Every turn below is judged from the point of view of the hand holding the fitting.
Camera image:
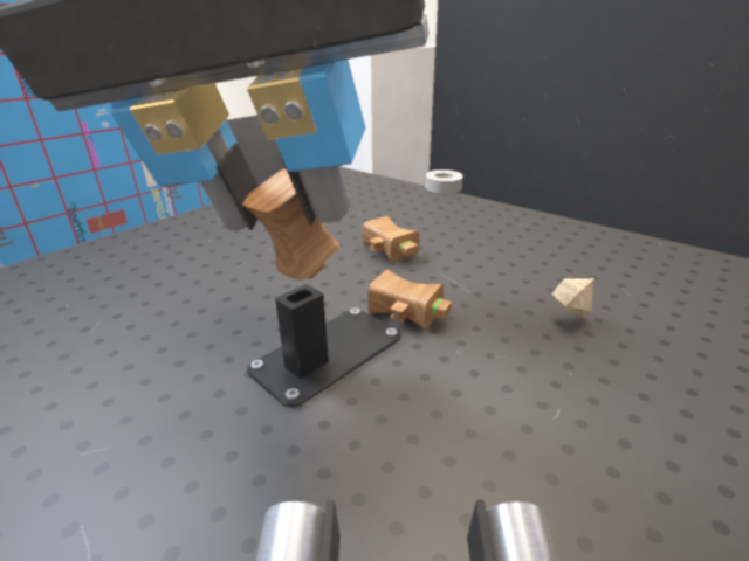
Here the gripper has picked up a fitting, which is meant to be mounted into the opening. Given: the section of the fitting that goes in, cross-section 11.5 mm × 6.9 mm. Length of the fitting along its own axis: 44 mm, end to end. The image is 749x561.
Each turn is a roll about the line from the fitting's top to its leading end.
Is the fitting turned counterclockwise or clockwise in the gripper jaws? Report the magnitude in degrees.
clockwise, 28 degrees
